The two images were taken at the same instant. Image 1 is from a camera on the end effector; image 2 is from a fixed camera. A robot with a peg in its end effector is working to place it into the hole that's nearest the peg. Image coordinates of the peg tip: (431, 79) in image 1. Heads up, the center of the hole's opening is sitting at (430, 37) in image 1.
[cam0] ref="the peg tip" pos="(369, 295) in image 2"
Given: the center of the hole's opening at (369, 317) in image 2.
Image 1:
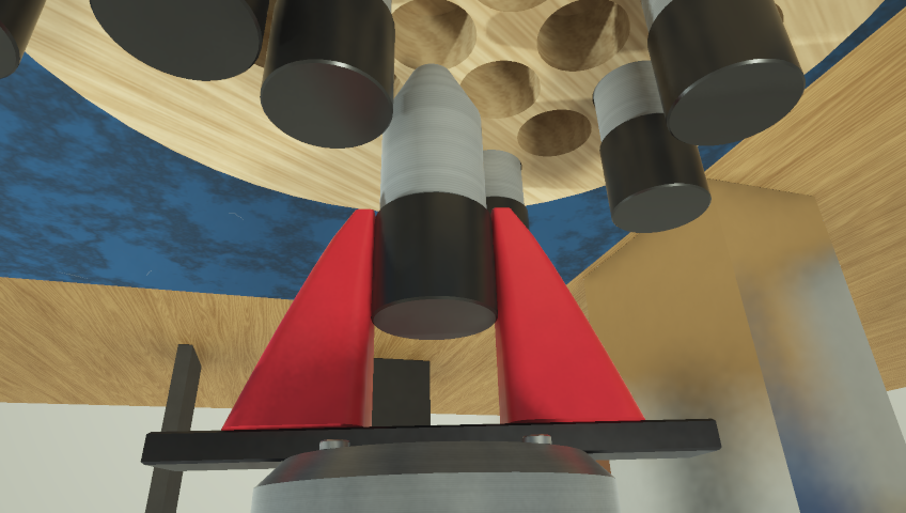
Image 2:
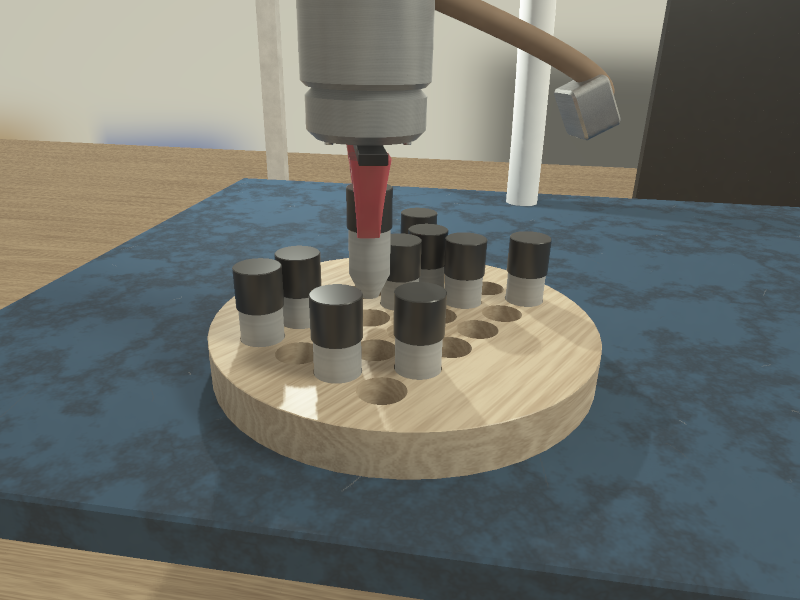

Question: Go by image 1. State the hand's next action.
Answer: It's lined up and straight, so push it straight in.
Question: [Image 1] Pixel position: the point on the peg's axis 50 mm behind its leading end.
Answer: (433, 236)
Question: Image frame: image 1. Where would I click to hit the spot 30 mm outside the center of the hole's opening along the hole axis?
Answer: (431, 118)
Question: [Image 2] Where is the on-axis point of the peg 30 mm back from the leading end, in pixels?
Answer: (369, 251)
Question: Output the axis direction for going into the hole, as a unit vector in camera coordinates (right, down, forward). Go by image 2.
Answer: [-0.02, 0.91, 0.40]
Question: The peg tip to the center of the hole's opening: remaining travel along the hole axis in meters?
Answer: 0.0161 m
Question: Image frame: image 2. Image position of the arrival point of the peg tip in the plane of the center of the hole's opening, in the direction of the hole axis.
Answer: (369, 317)
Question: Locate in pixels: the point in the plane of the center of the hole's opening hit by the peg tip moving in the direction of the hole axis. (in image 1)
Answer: (431, 37)
